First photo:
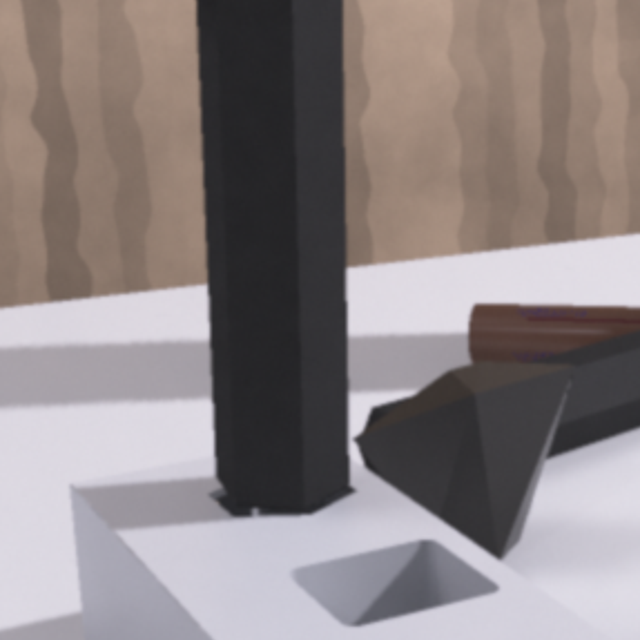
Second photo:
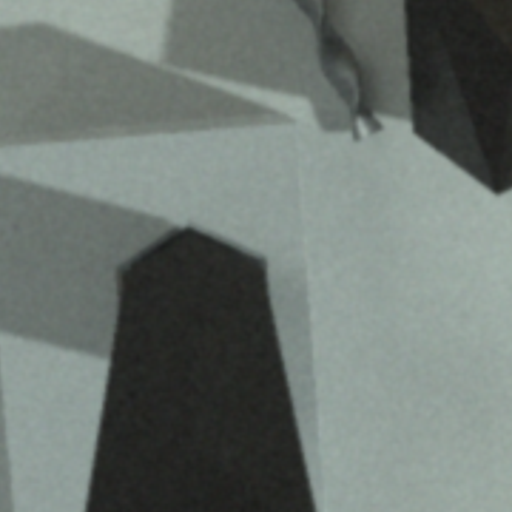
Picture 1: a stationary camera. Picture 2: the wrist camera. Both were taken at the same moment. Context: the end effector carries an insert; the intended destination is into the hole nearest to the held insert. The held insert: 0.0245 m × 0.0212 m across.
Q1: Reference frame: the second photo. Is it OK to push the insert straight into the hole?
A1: Not yet. Swing the insert's back end 6 degrees toward the top of the picture, pivoting on its tip. Roll it 3 degrees anticlockwise, as seen from its back end. Then guide it straight in.
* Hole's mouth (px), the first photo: (282, 492)
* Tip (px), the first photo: (282, 485)
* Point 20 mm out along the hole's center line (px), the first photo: (275, 386)
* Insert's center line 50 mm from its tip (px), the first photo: (275, 219)
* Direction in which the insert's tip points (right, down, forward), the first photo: [-0.02, 0.95, 0.32]
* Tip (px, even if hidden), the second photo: (194, 306)
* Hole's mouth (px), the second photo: (194, 305)
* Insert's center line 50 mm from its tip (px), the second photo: (197, 433)
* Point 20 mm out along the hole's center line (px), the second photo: (193, 331)
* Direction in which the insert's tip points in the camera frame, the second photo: [0.01, -0.22, 0.98]
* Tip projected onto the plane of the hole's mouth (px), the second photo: (194, 305)
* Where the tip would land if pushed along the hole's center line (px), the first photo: (283, 492)
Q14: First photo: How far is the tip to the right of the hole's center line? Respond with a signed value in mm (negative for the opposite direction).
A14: 0.1
